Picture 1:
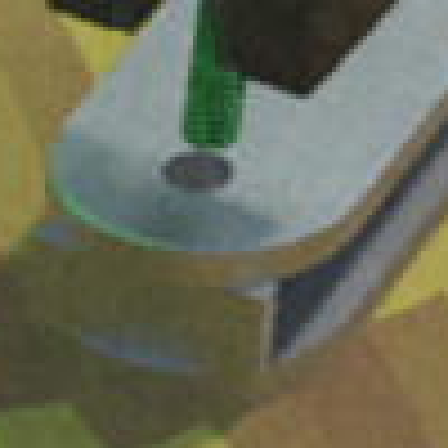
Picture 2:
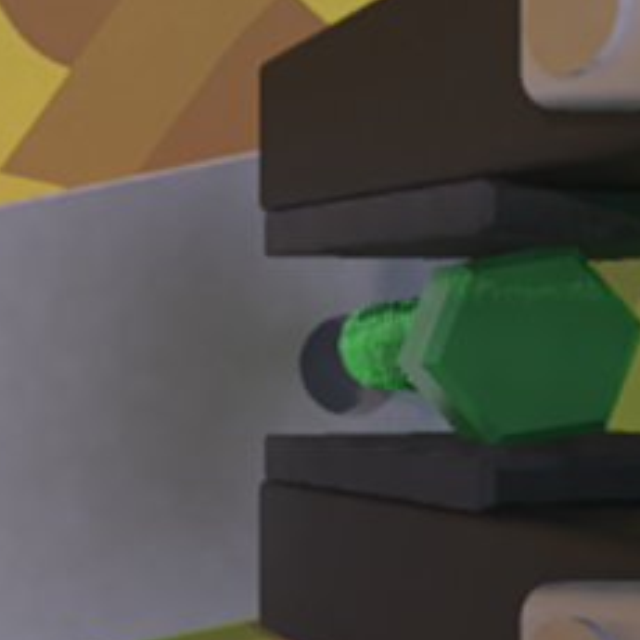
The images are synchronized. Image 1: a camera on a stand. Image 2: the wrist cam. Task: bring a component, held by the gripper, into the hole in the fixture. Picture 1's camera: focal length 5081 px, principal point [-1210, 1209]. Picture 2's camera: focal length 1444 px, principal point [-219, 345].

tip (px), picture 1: [209, 138]
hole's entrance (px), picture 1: [198, 171]
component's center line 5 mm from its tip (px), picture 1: [215, 93]
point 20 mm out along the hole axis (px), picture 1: [213, 1]
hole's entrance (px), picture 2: [350, 365]
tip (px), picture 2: [383, 345]
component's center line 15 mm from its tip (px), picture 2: [459, 345]
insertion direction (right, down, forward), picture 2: [-0.02, 0.04, 1.00]
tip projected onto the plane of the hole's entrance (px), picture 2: [355, 348]
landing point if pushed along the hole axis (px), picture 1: [205, 176]

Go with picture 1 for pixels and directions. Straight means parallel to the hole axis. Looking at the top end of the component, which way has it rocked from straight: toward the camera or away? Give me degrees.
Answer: Away from the camera, 8.1°

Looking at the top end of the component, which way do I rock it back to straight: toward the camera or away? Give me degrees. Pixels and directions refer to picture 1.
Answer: Toward the camera, 8.1°

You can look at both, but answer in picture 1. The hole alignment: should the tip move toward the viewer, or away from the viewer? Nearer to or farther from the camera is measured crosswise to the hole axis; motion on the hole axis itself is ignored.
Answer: away

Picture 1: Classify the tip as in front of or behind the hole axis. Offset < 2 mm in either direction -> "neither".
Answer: neither

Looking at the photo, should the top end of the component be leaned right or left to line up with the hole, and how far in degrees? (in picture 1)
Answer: Left, 2.6°

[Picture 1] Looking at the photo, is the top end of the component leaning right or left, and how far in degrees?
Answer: Right, 2.6°

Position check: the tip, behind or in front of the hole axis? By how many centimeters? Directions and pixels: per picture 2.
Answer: 0.0 cm

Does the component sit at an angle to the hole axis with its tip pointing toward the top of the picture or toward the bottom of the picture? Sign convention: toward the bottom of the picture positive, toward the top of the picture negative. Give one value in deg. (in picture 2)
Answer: -1.6

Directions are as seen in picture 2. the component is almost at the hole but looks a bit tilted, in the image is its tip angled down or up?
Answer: its tip is angled up.
